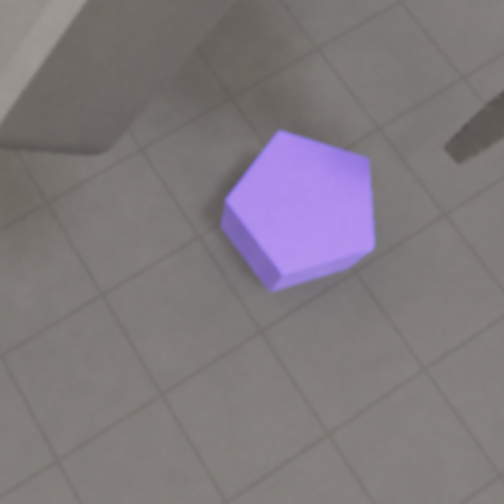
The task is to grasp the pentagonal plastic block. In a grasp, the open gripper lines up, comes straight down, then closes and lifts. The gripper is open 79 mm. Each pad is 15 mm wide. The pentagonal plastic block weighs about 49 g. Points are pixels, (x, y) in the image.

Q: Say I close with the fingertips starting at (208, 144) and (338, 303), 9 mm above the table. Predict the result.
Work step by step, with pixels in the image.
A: Way in: clear.
The fingers overlap it by 21 mm from their tips.
Width at the pads: 45 mm
Once gripped, the pads press on it about 20° from head-on.
Weight: about 49 g
Center of mass: (297, 215), 7 mm horizontally from the middle of where it's gripped
The pads can hold that.
Answer: It's held firmly, and lifts cleanly.
